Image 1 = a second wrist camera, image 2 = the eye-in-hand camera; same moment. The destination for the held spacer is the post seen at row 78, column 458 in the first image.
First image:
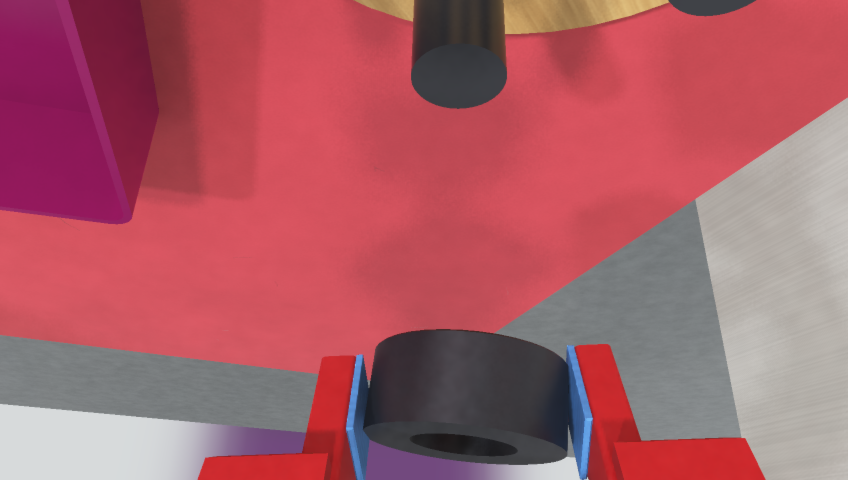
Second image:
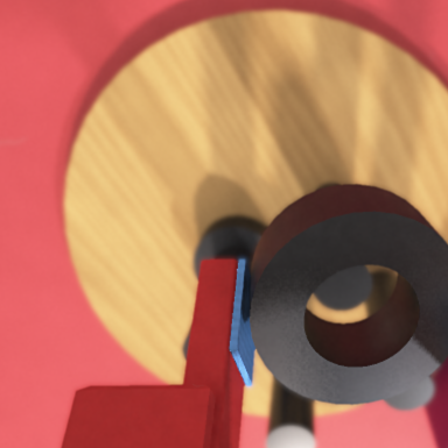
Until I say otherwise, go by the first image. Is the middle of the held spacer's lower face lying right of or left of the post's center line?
Right
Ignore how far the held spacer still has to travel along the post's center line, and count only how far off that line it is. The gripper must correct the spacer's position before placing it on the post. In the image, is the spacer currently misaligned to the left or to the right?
To the right
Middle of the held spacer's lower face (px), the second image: [347, 278]
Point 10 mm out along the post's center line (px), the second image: [344, 304]
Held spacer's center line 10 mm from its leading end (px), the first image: [464, 426]
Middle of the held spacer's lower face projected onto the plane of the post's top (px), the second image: [336, 202]
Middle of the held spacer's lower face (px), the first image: [470, 362]
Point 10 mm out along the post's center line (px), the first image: [458, 130]
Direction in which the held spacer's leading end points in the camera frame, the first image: [0.12, -0.89, 0.45]
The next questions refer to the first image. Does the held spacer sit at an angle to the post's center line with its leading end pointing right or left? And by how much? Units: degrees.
Right, 5 deg
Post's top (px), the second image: [342, 285]
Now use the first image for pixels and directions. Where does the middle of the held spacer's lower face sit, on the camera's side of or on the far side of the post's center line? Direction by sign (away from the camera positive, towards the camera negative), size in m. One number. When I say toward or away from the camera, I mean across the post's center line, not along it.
0.0207
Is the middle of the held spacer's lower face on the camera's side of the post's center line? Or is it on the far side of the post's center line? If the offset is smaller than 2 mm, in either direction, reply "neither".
Far side
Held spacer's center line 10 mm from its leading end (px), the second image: [358, 309]
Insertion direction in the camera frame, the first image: [0.02, -0.89, 0.46]
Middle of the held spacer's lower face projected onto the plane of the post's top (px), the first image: [468, 154]
